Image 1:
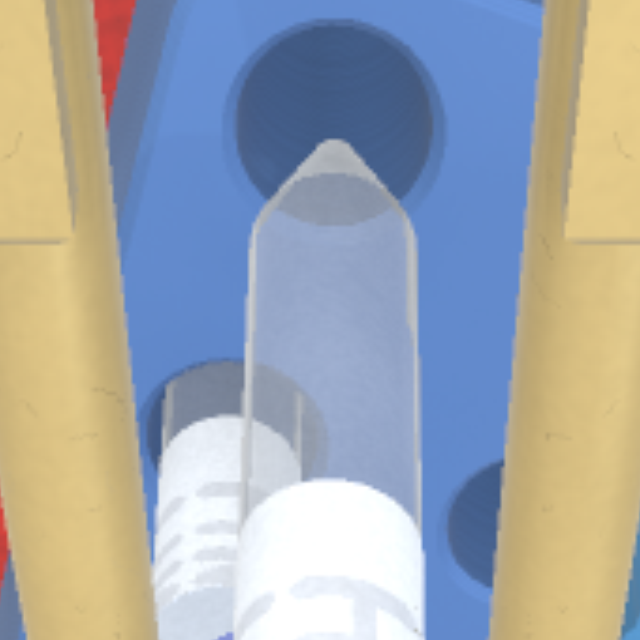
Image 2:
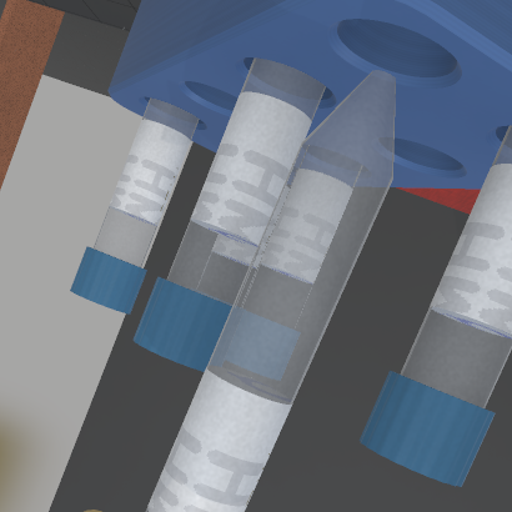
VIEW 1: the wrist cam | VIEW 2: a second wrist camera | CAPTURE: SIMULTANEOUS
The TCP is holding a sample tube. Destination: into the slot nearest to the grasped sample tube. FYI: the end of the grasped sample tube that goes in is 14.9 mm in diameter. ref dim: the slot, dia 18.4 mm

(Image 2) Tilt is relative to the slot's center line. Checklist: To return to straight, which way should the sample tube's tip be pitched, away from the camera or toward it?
The tip should be pitched 3° away from the camera.
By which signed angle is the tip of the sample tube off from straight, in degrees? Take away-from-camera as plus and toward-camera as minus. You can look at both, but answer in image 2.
-3°
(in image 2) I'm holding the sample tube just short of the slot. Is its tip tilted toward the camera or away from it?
Toward the camera.
